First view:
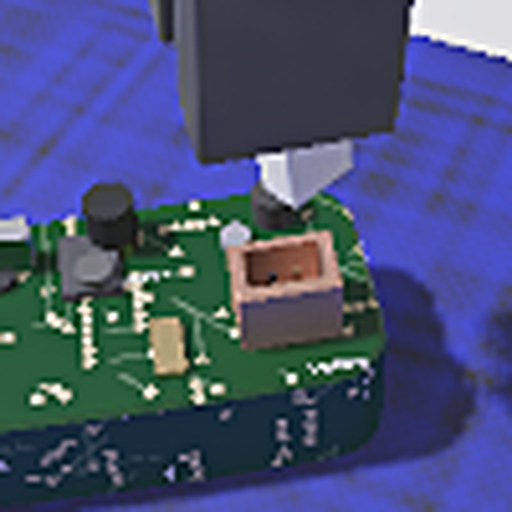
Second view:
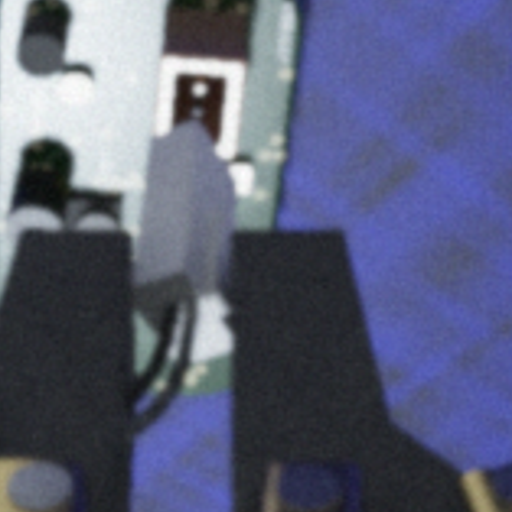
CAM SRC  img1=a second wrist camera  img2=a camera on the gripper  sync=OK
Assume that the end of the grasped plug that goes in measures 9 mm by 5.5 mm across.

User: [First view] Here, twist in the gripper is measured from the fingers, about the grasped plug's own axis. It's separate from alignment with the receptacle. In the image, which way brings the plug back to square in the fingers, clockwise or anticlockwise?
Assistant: clockwise

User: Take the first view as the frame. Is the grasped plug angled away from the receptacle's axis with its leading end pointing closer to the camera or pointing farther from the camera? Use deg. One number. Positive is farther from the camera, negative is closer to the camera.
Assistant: -1

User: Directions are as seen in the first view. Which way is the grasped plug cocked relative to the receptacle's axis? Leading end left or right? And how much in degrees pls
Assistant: Right, 4°

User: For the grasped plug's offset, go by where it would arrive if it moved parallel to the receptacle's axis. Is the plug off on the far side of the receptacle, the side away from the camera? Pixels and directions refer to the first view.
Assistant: Yes

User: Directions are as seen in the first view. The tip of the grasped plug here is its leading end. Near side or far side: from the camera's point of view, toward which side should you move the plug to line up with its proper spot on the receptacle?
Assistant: Near side

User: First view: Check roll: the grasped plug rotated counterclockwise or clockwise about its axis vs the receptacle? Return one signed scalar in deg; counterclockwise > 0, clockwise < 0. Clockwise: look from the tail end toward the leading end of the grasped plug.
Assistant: 32

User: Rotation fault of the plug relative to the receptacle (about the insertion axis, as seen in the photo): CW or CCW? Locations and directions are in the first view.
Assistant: CCW

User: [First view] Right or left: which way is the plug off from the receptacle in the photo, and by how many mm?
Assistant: Right, 3.2 mm

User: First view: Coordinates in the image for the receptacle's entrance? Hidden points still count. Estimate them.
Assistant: (284,263)

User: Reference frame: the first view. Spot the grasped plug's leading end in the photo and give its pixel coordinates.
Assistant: (308,176)

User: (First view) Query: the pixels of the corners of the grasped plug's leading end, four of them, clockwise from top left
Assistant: (261,186), (320,144), (354,166), (295,210)

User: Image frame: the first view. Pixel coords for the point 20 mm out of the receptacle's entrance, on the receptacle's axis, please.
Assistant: (277,140)

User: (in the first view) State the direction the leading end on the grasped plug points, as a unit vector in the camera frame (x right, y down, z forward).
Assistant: [0.12, 0.77, 0.63]

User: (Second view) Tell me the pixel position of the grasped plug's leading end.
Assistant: (194,159)

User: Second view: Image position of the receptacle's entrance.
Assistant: (198,109)

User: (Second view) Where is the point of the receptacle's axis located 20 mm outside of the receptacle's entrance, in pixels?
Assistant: (193,227)

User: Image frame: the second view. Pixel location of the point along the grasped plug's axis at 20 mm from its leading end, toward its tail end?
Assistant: (181,303)

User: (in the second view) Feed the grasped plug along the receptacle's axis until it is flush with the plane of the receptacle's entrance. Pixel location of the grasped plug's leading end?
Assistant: (197,83)

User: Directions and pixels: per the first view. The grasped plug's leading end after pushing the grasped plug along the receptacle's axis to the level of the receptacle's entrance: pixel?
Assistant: (310,257)

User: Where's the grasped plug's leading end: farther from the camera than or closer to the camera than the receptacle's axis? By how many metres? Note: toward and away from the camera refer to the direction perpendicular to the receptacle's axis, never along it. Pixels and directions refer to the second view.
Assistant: Closer, 0.0033 m

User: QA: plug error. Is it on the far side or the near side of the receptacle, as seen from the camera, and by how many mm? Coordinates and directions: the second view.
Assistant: Near side, 3.3 mm
